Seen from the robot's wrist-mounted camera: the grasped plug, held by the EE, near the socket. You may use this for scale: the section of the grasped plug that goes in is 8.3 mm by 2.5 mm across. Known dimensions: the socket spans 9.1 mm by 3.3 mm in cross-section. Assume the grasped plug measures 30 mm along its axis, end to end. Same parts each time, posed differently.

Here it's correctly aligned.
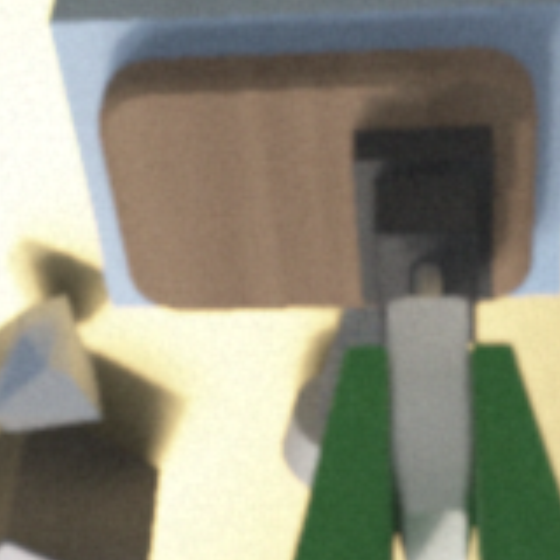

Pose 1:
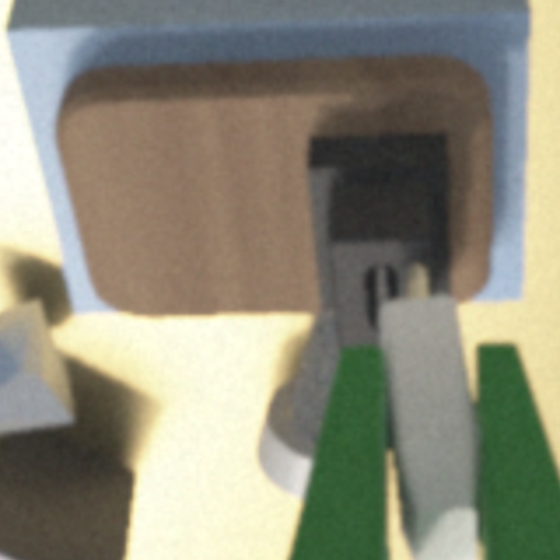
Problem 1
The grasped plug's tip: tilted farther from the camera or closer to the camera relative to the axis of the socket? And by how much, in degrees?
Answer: 0 deg
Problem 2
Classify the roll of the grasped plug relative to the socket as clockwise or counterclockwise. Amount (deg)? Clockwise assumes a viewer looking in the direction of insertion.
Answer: 0 deg
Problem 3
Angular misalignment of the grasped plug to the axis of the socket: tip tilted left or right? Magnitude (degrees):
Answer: 4 deg left
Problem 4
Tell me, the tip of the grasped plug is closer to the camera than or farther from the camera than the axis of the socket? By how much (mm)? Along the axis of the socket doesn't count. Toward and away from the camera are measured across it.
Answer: 0.8 mm closer
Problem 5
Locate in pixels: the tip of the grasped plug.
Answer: [413, 293]
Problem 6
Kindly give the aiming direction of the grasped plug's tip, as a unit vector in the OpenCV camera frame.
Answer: [-0.09, -0.73, 0.68]

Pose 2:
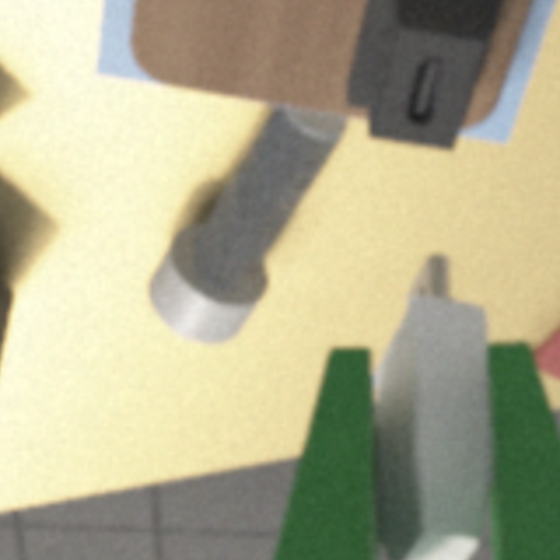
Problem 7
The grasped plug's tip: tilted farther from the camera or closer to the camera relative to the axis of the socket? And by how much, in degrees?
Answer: 9 deg closer
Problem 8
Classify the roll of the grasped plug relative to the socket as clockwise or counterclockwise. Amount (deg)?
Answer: 5 deg clockwise
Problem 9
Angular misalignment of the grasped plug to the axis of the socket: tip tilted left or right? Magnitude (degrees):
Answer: 0 deg
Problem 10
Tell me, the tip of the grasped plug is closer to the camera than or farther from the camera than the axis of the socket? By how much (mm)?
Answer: 1.2 mm farther
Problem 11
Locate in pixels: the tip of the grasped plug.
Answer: [428, 277]
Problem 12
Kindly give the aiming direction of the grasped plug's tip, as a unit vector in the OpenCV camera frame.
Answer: [-0.01, -0.83, 0.56]

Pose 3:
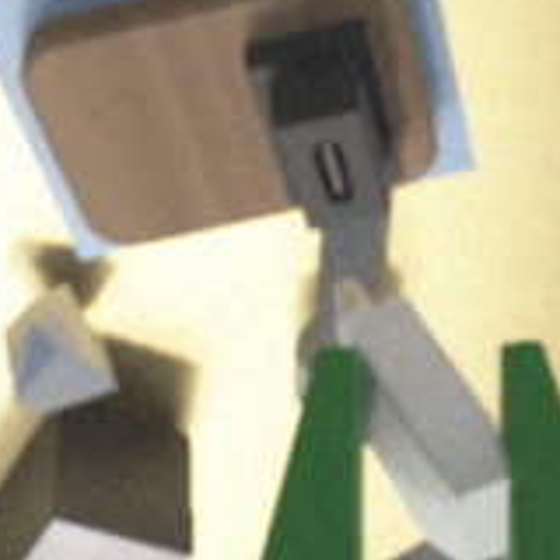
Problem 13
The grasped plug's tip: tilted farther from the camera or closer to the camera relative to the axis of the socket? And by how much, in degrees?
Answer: 2 deg farther
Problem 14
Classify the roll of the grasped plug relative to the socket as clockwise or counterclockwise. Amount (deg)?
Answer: 9 deg clockwise
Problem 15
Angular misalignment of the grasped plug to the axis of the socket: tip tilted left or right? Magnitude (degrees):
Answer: 18 deg left
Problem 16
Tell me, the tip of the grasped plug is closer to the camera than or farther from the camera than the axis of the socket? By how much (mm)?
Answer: 2.2 mm closer
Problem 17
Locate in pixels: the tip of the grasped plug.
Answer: [347, 310]
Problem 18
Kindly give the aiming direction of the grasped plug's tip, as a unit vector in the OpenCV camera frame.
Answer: [-0.41, -0.62, 0.67]

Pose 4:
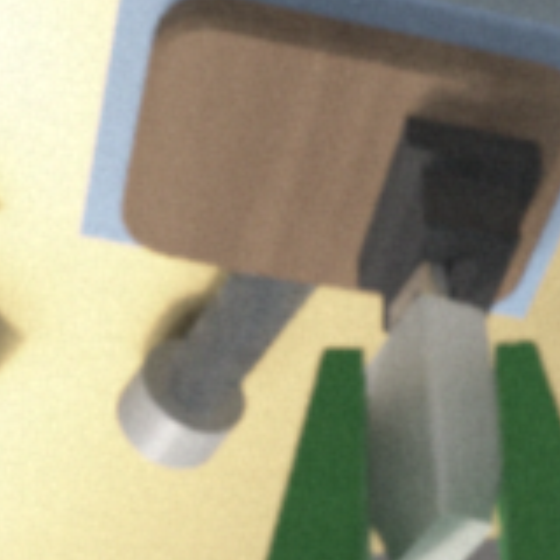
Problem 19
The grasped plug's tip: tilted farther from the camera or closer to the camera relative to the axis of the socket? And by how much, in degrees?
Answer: 2 deg closer
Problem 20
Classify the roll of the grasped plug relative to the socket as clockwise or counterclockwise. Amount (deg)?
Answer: 12 deg clockwise
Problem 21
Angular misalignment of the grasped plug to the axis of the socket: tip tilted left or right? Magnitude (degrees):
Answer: 3 deg left
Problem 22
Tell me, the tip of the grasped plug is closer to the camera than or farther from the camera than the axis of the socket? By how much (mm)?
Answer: 0.5 mm closer
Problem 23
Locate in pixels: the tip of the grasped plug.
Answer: [415, 289]
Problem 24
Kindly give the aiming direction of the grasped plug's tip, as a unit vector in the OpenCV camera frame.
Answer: [-0.07, -0.75, 0.65]

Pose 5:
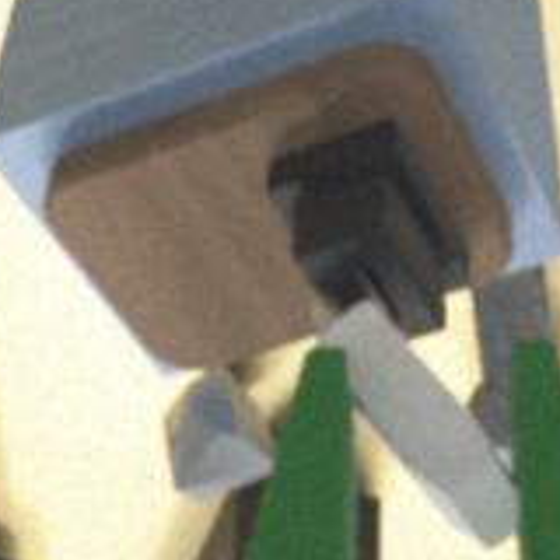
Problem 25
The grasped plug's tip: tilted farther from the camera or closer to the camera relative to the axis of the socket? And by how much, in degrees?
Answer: 11 deg farther
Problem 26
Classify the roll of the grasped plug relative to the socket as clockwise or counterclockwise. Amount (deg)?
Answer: 1 deg counterclockwise
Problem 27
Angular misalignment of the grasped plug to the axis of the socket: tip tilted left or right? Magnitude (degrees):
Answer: 27 deg left
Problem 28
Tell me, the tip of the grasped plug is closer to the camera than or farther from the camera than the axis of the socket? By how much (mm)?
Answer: 2.5 mm farther
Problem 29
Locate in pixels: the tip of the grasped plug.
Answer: [333, 322]
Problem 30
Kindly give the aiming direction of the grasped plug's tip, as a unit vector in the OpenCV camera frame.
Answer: [-0.47, -0.53, 0.70]

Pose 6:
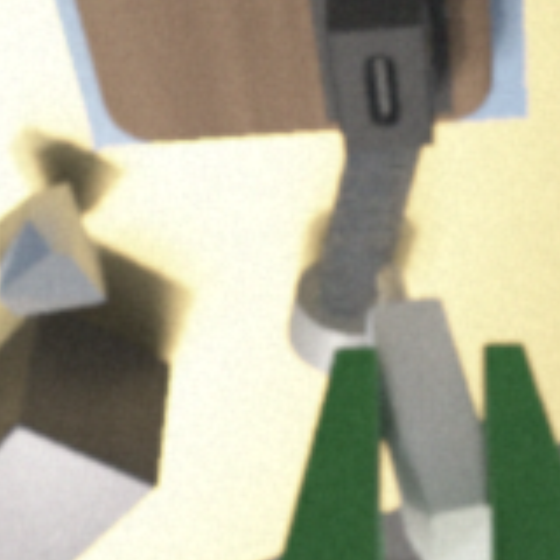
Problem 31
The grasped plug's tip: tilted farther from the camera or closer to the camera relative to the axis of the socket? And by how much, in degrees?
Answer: 0 deg
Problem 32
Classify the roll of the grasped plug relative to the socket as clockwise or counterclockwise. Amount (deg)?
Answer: 3 deg clockwise
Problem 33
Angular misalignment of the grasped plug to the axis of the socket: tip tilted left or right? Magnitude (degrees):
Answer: 11 deg left
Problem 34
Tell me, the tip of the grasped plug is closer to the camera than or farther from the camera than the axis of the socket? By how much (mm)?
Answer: 10.1 mm farther
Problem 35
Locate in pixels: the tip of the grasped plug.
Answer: [391, 294]
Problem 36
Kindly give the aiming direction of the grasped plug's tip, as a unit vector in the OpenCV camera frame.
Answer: [-0.20, -0.72, 0.66]

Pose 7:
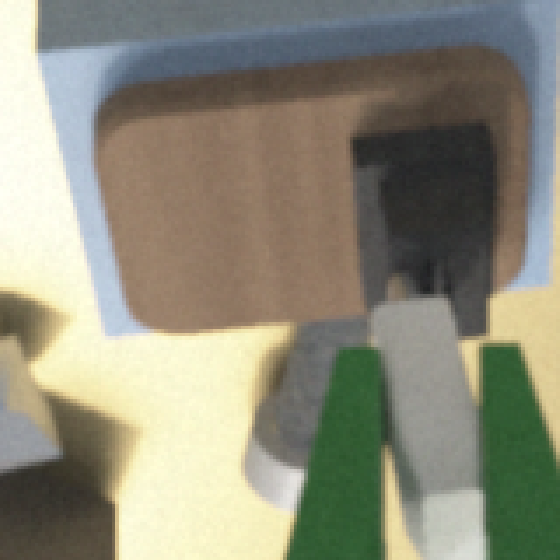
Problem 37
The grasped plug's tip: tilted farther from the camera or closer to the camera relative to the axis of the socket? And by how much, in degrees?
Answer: 5 deg farther
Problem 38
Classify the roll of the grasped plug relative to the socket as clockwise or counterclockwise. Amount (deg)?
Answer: 0 deg
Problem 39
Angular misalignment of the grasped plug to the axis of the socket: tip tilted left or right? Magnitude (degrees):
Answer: 1 deg left
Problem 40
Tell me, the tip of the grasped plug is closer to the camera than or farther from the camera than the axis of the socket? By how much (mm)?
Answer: 0.4 mm farther
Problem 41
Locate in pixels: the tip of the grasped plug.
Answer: [402, 305]
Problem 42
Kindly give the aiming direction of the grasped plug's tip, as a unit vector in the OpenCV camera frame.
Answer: [-0.14, -0.65, 0.75]
